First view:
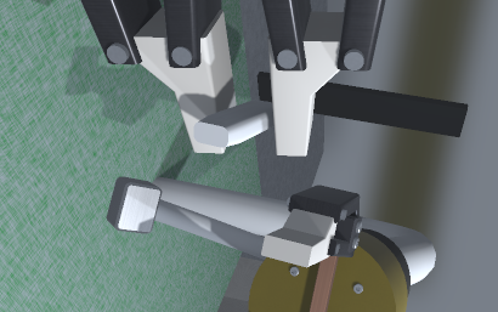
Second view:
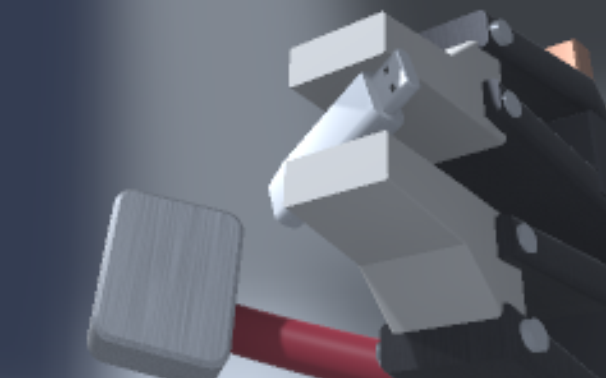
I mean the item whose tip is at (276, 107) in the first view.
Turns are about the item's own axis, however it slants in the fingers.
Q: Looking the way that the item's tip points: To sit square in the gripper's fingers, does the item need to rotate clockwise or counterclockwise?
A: counterclockwise
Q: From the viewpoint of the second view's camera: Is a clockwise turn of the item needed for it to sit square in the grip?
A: yes
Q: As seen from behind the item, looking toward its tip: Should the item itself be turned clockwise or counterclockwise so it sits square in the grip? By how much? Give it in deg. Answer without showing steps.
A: 6 deg counterclockwise
